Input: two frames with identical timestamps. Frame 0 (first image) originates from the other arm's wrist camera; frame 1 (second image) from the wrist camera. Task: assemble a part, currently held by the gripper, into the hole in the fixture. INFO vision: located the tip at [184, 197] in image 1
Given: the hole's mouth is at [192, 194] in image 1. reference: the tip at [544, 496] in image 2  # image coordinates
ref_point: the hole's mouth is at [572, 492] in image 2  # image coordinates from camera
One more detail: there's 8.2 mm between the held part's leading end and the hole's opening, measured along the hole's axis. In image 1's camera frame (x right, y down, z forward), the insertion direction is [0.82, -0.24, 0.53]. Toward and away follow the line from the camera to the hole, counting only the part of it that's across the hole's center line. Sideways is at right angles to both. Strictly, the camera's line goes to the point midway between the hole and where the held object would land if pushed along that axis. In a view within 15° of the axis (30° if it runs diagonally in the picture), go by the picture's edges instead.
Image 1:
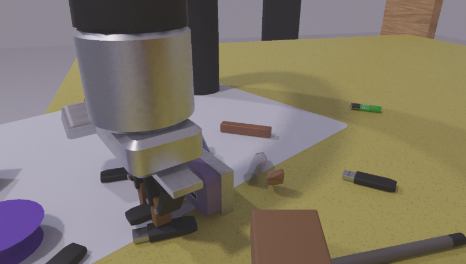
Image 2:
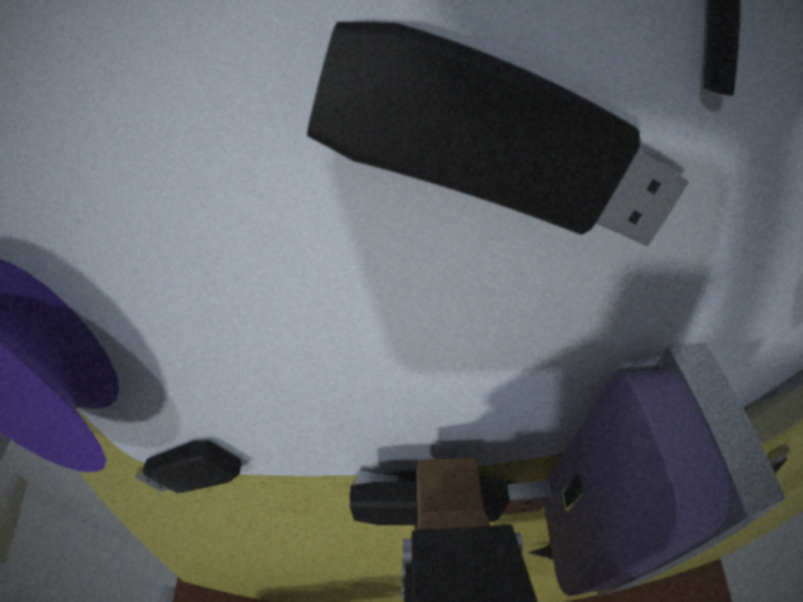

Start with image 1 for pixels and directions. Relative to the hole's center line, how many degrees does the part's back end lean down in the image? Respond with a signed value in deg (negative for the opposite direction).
0
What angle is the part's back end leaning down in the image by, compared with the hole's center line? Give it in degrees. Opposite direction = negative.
0
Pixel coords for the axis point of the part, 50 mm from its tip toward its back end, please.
[128, 218]
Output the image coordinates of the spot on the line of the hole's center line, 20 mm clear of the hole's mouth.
[172, 201]
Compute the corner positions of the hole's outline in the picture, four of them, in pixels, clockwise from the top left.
[189, 188], [196, 195], [196, 200], [189, 193]
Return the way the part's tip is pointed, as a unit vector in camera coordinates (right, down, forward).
[0.81, -0.24, 0.53]
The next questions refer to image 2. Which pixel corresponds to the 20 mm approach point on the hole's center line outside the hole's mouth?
[502, 500]
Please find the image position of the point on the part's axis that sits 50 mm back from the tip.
[353, 503]
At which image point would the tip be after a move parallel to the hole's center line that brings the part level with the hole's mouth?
[572, 492]
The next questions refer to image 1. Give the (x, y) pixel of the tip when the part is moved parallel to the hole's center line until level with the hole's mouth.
[192, 193]
